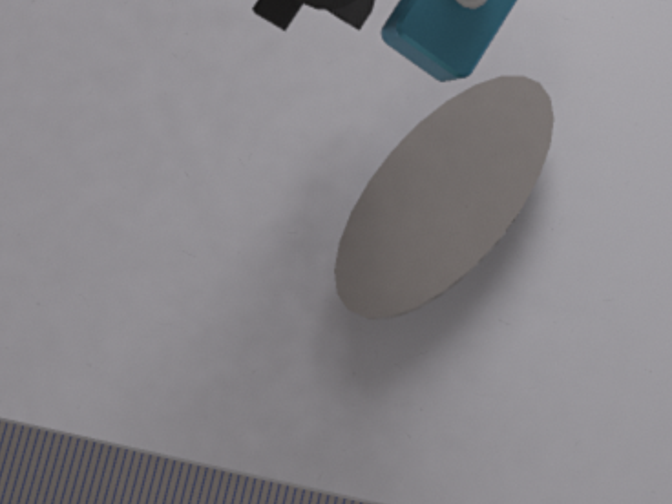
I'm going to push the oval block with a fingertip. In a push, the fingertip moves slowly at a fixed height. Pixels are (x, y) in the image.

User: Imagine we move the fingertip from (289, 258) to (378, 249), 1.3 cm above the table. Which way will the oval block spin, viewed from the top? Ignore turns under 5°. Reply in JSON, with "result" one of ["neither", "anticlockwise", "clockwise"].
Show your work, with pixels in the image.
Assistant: In the image, it goes mostly right.
The center of mass is at (445, 198).
The push's line passes below the center of mass.
Pushing right, below the center of mass, turns it counterclockwise.
Answer: {"result": "anticlockwise"}
